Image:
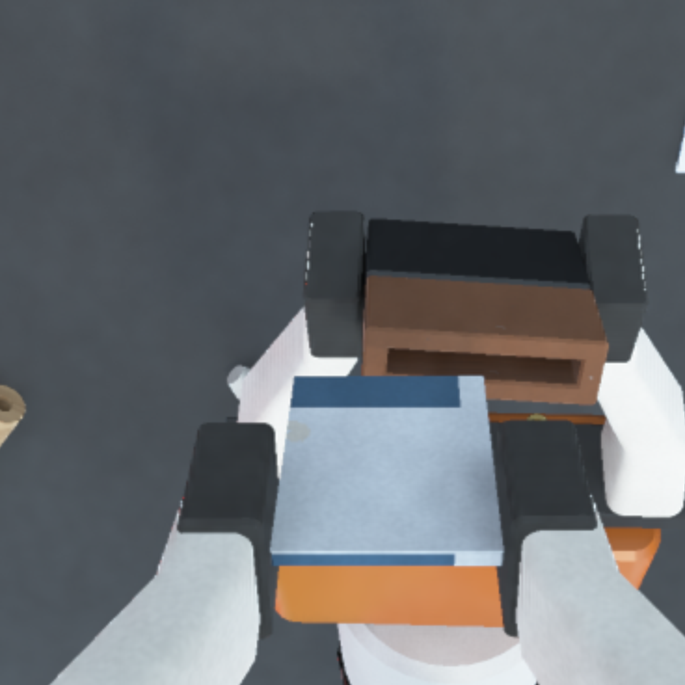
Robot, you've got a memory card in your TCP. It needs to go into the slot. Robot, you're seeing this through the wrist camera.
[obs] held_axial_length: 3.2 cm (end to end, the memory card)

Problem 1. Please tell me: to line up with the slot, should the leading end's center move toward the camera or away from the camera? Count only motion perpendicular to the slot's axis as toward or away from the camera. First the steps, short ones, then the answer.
Leading end at [388, 381], slot at [483, 368]
Gap along the axis ≈ 7.3 mm
Pushed straight in, it lands at [388, 349]
Its miss has a component of 24.6 px toward the camera
Scale that way ≈ 6.18 px/mm
Offset = 24.6 / 6.18 = 4.0 mm
=> Away

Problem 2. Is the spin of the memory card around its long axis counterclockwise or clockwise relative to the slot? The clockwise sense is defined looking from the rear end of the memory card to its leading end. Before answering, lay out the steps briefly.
Across its leading end, its midline runs from [294, 381] to [482, 381]
Matched to the slot, that would run from [294, 375] to [482, 387]
So it's rolled about 5° counterclockwise
=> Counterclockwise

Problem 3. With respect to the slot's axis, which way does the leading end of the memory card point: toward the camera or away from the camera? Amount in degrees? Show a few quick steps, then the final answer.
If it were straight, the memory card would be seen about 35° from end-on
It's seen about 35° from end-on
Its rear end leans 35 - 35 = 0°
=> 0°

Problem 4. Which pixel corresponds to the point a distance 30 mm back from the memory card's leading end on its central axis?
[386, 546]

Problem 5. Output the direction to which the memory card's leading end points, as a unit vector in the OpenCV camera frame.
[0.01, -0.53, 0.85]

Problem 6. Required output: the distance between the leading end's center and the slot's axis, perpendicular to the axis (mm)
13.1 mm
